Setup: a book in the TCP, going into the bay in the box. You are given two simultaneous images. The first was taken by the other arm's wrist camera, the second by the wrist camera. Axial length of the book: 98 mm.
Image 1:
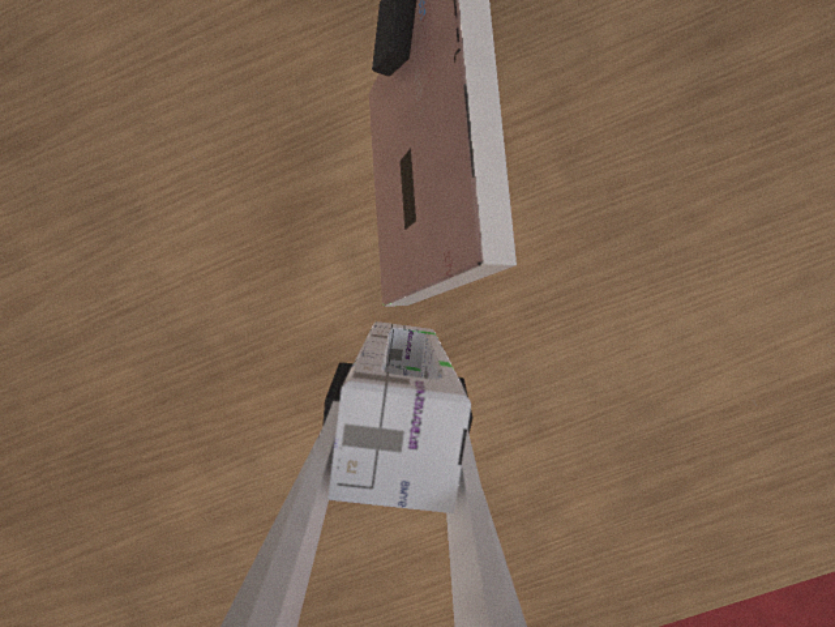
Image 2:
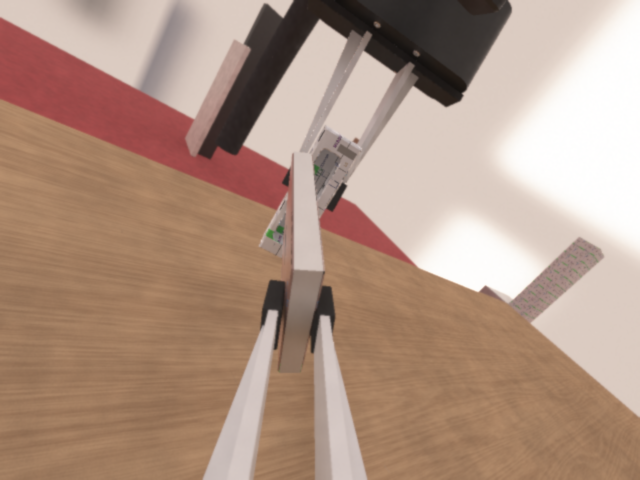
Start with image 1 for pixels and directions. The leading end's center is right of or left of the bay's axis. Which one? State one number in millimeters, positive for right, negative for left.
5.9
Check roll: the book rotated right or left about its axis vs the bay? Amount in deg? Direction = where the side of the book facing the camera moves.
right, 22°
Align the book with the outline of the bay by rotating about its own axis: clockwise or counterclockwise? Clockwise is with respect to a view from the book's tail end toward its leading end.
clockwise
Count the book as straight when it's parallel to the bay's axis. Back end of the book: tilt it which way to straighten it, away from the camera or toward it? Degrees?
Toward the camera, 12°
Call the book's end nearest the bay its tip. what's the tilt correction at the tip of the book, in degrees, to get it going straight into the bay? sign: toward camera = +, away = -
-12°
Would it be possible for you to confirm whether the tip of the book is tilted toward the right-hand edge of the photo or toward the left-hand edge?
It is tilted toward the right-hand edge.
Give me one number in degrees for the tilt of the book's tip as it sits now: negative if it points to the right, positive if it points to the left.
-12°
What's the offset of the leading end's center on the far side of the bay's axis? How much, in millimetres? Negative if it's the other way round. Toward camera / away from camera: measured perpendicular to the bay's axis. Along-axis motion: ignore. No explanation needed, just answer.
0.7
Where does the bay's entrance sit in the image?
(410, 346)
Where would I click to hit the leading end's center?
(434, 290)
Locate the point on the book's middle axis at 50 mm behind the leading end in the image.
(424, 156)
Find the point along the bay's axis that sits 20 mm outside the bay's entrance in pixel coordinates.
(418, 291)
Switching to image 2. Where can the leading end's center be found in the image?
(296, 205)
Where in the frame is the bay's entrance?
(305, 200)
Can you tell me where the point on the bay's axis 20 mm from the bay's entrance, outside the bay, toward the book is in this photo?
(303, 208)
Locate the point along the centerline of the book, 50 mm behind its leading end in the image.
(296, 255)
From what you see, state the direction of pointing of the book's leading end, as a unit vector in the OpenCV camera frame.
[-0.06, -0.65, 0.76]
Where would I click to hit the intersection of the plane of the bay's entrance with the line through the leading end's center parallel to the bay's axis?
(297, 197)
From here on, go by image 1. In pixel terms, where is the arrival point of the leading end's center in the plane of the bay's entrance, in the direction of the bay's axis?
(426, 348)
